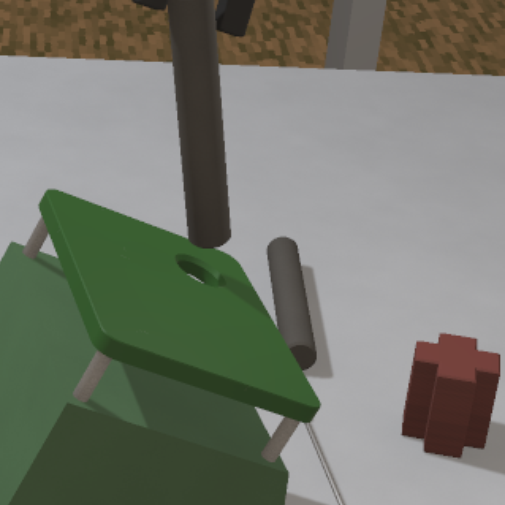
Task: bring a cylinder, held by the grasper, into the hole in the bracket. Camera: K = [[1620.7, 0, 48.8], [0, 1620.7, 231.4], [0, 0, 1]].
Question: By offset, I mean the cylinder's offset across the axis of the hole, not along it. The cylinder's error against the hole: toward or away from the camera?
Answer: Away
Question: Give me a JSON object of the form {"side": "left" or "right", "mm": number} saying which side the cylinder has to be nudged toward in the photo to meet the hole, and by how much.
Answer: {"side": "right", "mm": 2.8}
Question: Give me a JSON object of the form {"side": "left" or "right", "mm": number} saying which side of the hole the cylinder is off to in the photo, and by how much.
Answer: {"side": "left", "mm": 2.8}
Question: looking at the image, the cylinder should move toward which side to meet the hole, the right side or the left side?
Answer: the right side
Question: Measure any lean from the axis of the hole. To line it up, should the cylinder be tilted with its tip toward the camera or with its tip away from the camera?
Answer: Tilt it 20° with its tip toward the camera.
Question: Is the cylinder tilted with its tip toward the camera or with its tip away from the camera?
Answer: It's tilted 20° with its tip away from the camera.
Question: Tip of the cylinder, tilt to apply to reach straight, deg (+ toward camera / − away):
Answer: 20°
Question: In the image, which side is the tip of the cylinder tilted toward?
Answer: Right
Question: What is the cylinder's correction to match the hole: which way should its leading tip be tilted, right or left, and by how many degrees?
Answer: Left, 29 degrees
